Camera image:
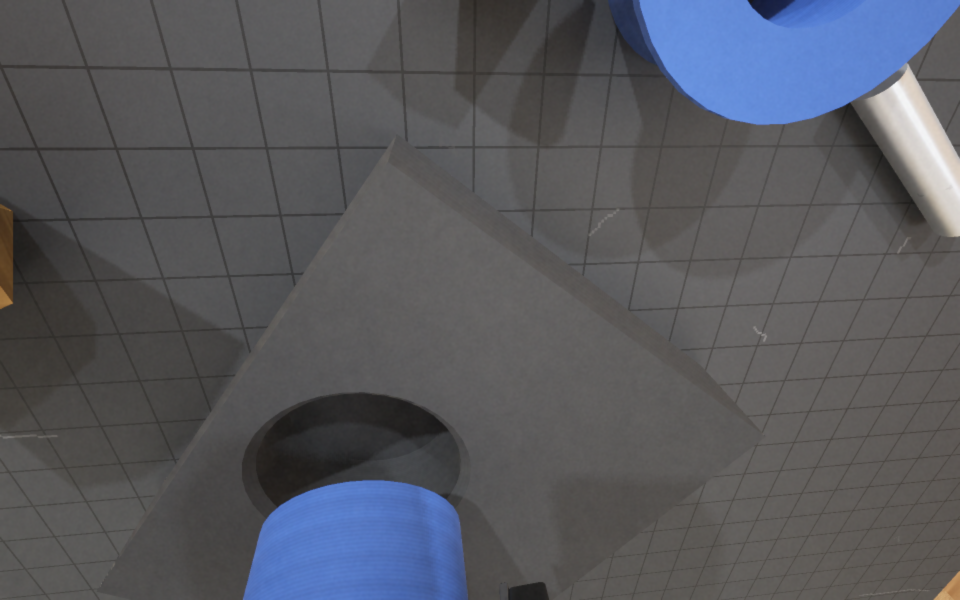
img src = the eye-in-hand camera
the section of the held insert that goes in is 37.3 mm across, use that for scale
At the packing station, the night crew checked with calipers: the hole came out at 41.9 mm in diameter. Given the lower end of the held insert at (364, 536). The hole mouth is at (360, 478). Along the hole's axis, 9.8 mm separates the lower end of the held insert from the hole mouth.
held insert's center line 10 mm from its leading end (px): (360, 594)
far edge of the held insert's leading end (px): (357, 581)
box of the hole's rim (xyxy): [252, 401, 461, 541]
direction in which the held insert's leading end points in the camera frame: [-0.14, -0.58, 0.80]
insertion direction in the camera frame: [-0.12, -0.47, 0.87]
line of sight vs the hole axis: 50.1 degrees
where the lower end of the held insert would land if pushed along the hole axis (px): (369, 493)

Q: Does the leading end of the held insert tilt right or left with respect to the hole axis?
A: left

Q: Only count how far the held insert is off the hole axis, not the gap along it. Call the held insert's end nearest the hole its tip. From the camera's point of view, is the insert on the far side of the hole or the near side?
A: The far side

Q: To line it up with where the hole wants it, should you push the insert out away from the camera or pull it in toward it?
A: Pull in

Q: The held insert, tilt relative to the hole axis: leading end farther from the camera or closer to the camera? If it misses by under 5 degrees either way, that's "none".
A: closer

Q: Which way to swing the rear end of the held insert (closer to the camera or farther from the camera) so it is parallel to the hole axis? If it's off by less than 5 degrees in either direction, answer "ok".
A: closer
